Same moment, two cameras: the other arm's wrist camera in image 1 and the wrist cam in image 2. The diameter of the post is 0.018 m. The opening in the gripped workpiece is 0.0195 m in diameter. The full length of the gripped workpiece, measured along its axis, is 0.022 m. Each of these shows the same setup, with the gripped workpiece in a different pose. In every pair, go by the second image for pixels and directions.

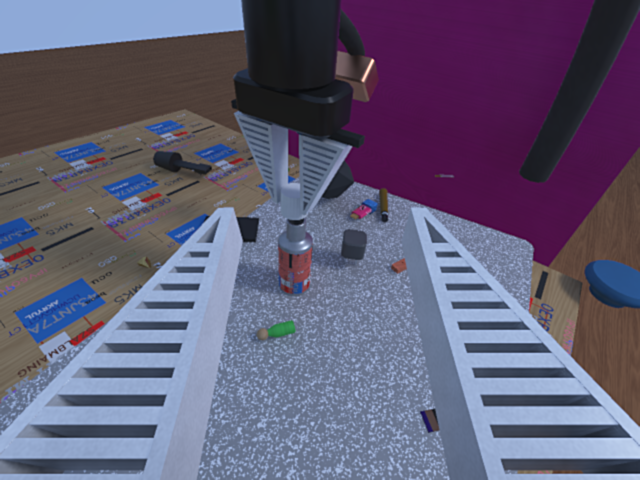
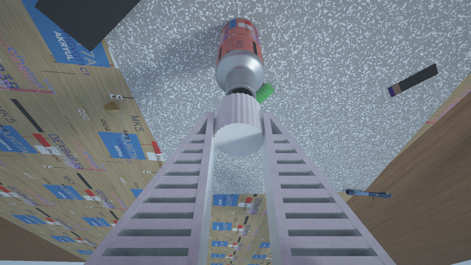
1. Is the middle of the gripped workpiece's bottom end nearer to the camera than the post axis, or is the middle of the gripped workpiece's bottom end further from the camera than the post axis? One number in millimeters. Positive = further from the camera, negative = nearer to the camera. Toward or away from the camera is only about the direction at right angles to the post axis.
1.5
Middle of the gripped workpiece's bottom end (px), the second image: (238, 110)

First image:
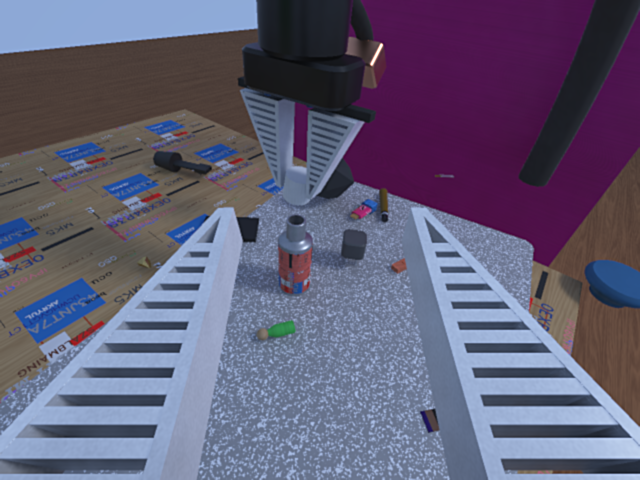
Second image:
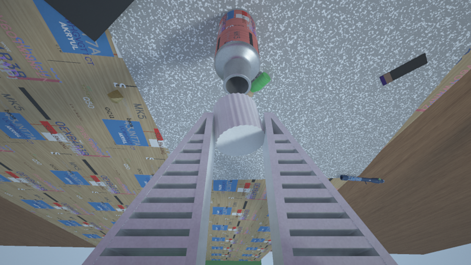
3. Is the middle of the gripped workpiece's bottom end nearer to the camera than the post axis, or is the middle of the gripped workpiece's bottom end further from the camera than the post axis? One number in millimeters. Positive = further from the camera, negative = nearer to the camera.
-1.6
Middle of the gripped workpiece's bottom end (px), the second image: (234, 110)

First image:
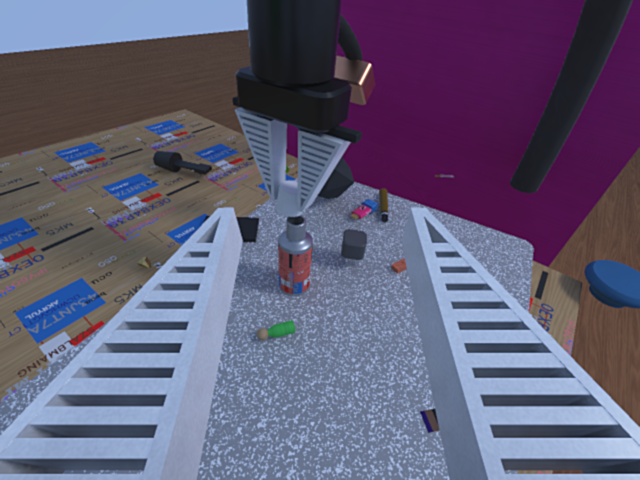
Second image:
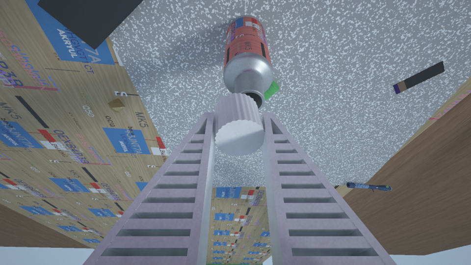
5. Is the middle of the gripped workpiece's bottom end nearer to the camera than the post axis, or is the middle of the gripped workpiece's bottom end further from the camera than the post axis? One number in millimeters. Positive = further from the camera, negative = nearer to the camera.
-0.7
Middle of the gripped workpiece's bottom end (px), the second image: (236, 111)

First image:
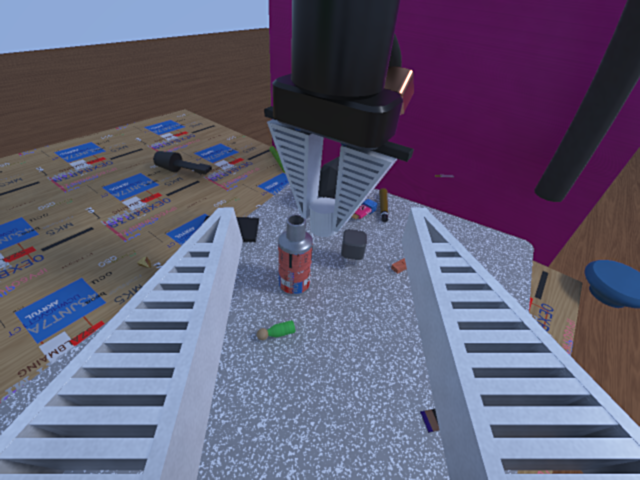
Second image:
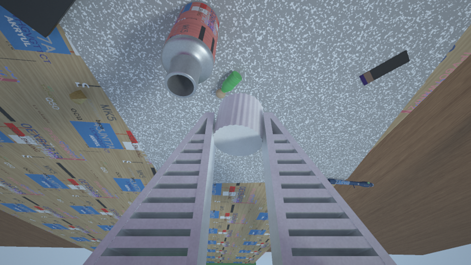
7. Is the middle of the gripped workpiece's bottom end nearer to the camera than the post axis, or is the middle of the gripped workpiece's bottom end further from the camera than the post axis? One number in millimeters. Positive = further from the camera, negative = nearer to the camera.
0.8
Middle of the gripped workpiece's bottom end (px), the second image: (241, 110)

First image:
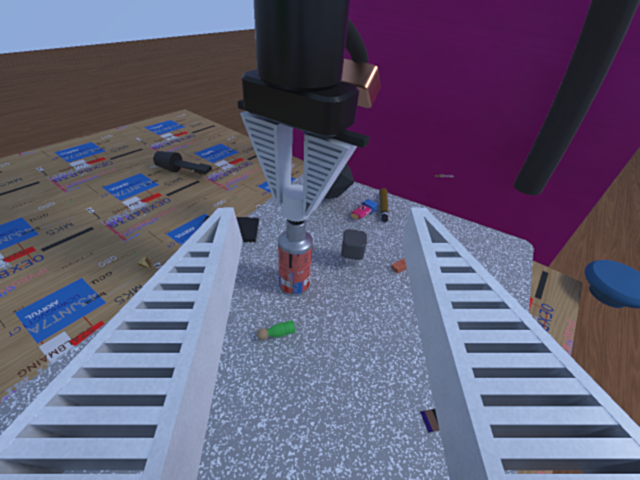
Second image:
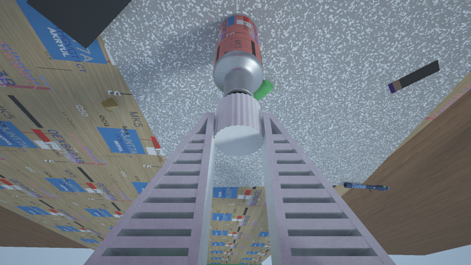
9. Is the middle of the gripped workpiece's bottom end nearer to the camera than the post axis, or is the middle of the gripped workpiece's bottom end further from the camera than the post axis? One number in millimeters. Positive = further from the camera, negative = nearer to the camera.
0.0
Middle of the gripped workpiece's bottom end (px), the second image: (238, 110)
